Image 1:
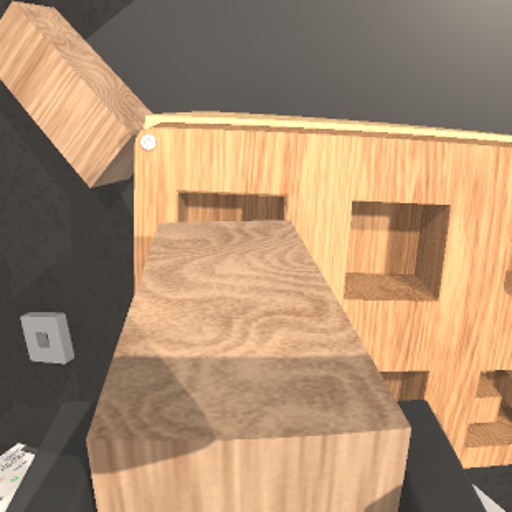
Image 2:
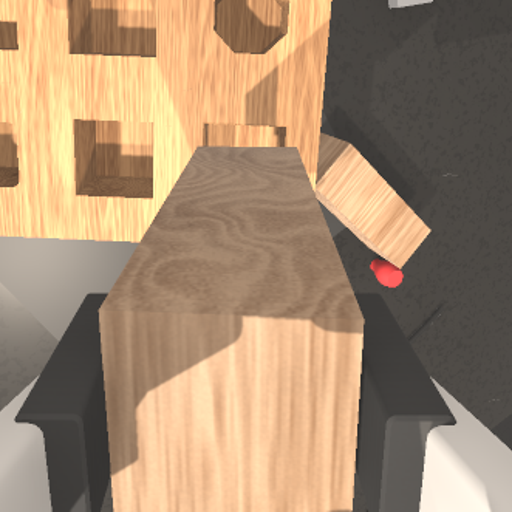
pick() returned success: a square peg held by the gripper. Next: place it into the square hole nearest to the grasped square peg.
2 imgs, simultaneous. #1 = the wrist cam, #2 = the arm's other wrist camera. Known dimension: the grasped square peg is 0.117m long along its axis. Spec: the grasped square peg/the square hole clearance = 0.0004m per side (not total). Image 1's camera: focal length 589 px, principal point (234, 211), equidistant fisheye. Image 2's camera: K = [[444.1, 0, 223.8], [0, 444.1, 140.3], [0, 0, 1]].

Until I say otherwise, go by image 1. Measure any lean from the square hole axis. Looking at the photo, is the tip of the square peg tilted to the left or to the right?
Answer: To the left.
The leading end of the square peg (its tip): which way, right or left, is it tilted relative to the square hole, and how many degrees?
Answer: Left, 3°
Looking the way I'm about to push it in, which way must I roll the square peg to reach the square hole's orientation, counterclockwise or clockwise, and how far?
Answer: Clockwise, 3°.
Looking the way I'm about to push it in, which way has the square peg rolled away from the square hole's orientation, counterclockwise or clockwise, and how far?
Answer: Counterclockwise, 3°.
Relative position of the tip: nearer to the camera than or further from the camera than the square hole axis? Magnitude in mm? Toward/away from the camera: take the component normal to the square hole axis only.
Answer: Nearer, 0.1 mm
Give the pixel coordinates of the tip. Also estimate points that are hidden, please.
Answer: (225, 283)
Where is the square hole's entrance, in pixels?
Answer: (229, 246)
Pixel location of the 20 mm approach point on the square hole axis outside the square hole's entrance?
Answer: (228, 261)
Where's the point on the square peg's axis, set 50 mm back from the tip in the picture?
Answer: (232, 352)
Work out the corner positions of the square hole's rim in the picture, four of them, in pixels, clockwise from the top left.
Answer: (177, 192), (285, 196), (279, 298), (176, 293)
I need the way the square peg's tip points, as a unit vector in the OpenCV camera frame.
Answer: [-0.04, -0.21, 0.98]
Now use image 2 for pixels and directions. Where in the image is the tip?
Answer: (246, 193)
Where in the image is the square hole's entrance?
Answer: (243, 165)
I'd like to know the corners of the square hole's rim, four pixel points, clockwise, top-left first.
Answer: (205, 124), (286, 127), (281, 204), (202, 201)
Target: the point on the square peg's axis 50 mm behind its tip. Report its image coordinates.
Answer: (242, 246)
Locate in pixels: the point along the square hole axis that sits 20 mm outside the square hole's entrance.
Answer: (245, 176)
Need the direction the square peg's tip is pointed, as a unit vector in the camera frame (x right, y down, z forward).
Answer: [0.07, -0.21, 0.98]
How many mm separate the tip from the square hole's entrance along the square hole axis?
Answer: 44.8 mm
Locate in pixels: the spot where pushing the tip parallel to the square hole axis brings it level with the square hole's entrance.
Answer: (243, 165)
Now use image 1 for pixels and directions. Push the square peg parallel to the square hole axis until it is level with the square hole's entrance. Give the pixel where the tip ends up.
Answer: (229, 246)
